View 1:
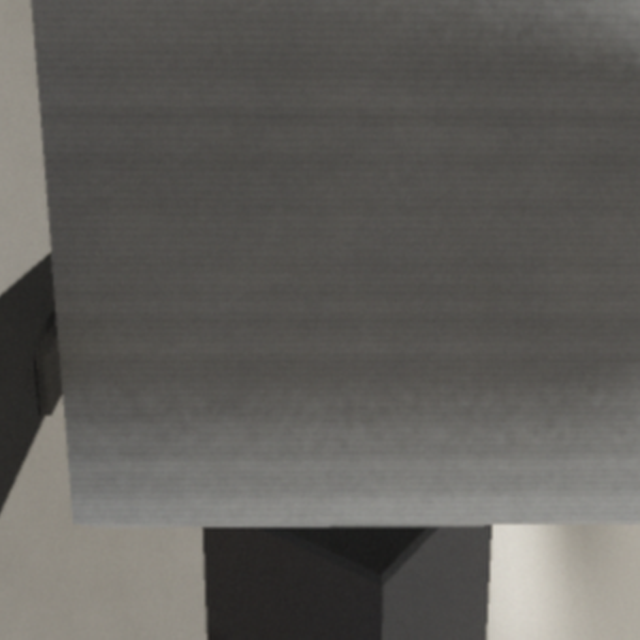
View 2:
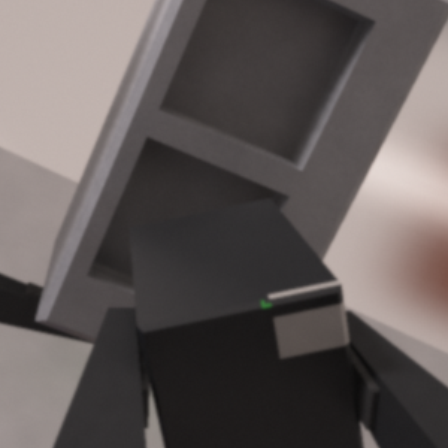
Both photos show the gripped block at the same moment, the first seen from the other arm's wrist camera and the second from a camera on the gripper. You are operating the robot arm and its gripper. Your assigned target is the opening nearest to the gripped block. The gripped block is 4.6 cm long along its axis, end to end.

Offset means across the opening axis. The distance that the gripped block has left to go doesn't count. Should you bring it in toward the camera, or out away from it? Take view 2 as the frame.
In toward the camera
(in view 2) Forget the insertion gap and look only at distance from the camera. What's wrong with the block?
Too far from the camera.
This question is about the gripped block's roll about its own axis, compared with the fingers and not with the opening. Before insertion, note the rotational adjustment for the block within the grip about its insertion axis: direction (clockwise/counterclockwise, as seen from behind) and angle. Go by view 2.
Clockwise, 13°
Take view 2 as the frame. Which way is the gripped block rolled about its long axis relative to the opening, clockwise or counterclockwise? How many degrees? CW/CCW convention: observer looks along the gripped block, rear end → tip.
Counterclockwise, 35°
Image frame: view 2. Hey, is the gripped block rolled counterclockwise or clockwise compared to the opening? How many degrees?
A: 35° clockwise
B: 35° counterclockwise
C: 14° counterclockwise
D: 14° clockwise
B
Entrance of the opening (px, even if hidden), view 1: [377, 418]
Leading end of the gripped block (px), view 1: [352, 479]
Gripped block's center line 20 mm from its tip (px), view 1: [351, 611]
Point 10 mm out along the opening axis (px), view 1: [376, 492]
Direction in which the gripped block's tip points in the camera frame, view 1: [0.01, -0.96, -0.28]
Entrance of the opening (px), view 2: [187, 236]
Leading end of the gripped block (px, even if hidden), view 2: [211, 277]
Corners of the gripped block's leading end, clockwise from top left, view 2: [133, 229], [266, 201], [286, 323], [159, 349]
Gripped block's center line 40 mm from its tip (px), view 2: [248, 378]
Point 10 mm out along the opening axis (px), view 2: [192, 251]
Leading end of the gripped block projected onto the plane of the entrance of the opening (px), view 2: [204, 257]
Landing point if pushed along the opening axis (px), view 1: [353, 395]
